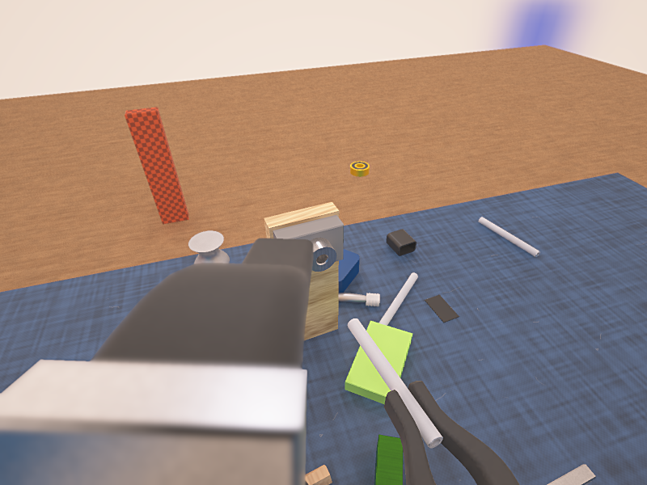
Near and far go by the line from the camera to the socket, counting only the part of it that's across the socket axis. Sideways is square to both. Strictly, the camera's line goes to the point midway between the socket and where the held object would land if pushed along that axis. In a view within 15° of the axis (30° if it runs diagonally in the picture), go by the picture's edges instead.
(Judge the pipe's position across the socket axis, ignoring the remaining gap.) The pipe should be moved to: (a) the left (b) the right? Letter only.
b
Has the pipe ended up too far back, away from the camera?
Yes
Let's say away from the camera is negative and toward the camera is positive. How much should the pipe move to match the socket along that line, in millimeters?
+10 mm
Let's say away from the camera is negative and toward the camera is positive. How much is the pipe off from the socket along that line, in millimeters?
-10 mm
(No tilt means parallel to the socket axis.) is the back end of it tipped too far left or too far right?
right
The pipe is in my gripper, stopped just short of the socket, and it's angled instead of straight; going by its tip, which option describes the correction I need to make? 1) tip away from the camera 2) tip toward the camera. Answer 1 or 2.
2
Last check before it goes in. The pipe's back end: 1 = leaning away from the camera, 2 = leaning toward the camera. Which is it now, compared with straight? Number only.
2
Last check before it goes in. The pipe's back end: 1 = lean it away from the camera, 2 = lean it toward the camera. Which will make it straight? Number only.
1
